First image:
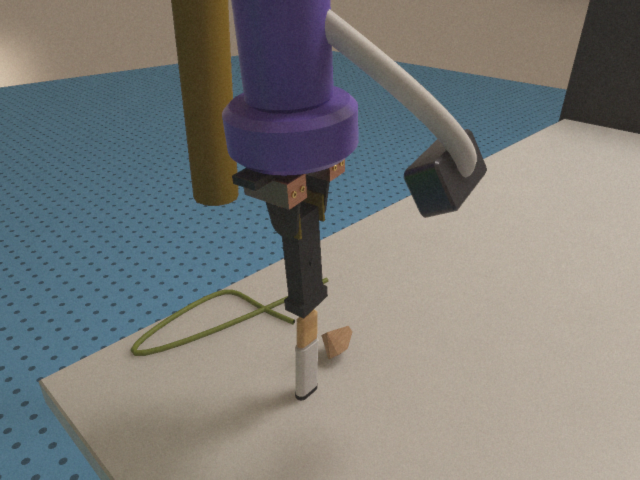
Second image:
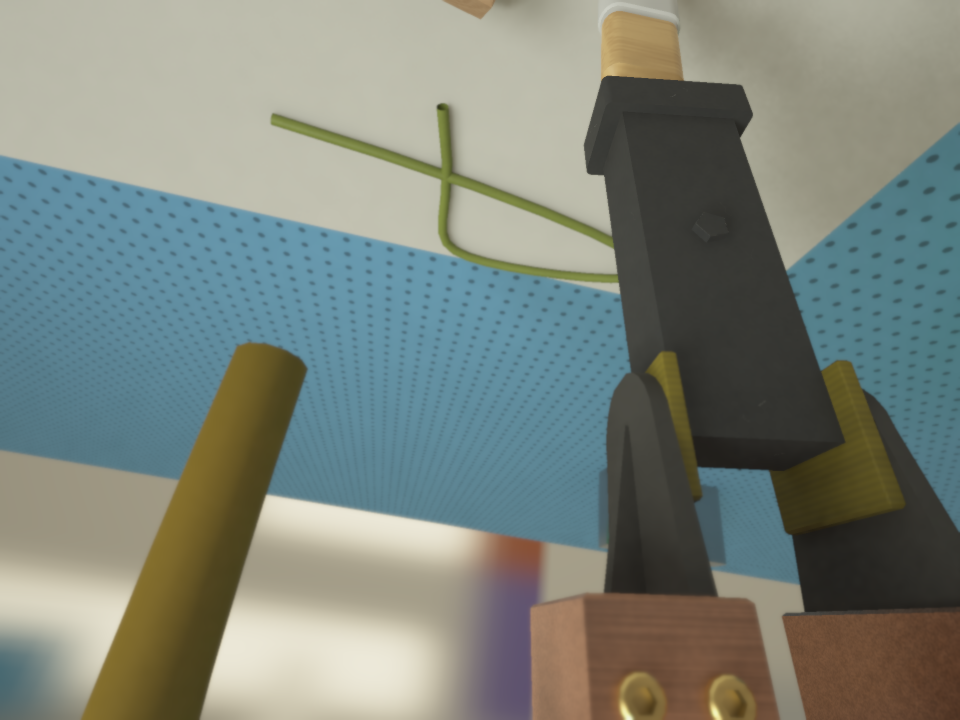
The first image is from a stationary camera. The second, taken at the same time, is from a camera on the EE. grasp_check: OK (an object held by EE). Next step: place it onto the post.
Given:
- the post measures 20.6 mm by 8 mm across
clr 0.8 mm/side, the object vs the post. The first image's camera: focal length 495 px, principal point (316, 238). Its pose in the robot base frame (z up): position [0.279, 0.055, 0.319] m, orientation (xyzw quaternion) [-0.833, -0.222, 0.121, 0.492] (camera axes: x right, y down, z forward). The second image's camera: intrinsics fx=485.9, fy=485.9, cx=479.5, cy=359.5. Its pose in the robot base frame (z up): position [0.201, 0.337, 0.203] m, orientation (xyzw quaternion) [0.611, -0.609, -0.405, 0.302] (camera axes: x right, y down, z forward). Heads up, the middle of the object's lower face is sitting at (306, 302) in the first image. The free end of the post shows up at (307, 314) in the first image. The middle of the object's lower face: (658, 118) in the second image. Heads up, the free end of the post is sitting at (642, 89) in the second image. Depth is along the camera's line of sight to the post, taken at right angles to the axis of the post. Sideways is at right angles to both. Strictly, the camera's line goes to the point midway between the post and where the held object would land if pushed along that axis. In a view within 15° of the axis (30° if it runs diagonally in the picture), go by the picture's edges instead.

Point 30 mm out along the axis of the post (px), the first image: (307, 281)
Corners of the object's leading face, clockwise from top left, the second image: (602, 74), (745, 84), (706, 155), (582, 148)
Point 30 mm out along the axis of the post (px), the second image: (647, 171)
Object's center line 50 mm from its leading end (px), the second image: (699, 296)
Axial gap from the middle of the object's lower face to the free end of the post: 13 mm
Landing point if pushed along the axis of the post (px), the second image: (655, 84)
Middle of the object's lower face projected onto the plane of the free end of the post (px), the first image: (306, 316)
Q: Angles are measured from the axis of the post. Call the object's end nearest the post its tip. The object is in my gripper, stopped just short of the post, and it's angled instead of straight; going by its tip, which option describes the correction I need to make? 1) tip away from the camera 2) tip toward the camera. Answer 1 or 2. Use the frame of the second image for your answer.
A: 1
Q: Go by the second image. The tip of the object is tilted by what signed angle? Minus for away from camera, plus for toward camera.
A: +3°
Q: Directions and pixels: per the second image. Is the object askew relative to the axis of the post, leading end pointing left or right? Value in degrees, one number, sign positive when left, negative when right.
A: 5
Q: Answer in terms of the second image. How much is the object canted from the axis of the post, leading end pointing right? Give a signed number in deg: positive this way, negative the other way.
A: -5
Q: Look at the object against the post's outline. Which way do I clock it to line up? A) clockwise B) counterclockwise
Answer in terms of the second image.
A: A
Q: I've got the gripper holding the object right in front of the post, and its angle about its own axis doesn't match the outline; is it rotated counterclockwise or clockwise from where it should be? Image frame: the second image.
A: It's rotated 5° counterclockwise from where it should be.
